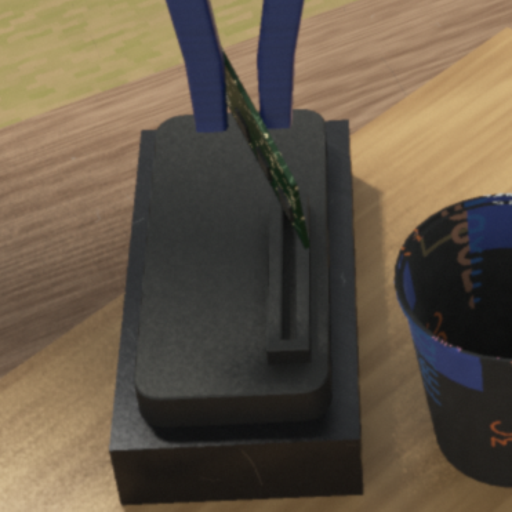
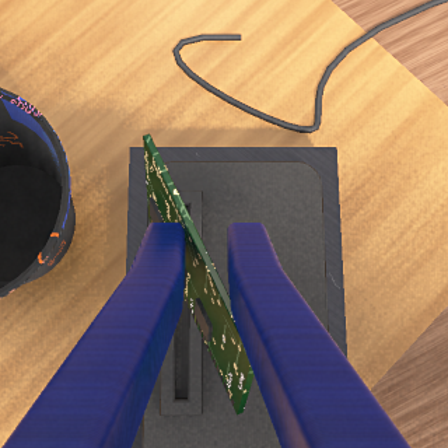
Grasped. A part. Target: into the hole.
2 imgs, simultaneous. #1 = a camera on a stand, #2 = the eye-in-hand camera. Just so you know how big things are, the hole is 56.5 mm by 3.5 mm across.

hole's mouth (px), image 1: (288,268)
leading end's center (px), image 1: (266,171)
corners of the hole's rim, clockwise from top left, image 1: (282,203), (294,203), (294,337), (281,338)
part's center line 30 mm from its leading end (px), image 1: (253,120)
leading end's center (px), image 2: (192,308)
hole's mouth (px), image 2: (182,298)
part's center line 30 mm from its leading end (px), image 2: (194,255)
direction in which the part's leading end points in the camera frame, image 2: [-0.03, 0.59, 0.81]
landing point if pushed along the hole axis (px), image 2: (194,309)
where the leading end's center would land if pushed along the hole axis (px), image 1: (275,261)
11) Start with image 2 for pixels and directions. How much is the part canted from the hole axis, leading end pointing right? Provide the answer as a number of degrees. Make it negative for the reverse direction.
-2
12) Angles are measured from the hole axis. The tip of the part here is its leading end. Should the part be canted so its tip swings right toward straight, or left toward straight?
Right
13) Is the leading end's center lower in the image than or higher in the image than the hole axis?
lower
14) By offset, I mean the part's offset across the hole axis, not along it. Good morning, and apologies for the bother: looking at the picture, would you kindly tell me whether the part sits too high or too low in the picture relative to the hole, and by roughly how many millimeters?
Too low, by 3.2 mm
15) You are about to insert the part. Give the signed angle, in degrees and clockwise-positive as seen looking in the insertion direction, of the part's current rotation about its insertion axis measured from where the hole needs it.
-24°
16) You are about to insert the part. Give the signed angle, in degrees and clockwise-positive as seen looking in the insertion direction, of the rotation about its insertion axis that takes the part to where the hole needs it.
+24°
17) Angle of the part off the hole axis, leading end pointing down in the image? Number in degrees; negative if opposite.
21
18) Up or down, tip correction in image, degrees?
Up 21°
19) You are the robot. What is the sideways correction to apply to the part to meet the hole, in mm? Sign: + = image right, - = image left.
-3.8 mm
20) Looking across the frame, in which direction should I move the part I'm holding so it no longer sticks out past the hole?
To the left.
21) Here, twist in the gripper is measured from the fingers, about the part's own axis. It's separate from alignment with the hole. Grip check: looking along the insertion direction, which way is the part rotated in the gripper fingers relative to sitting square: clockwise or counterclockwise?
Counterclockwise
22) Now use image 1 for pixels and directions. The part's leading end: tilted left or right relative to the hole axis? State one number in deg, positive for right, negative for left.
3
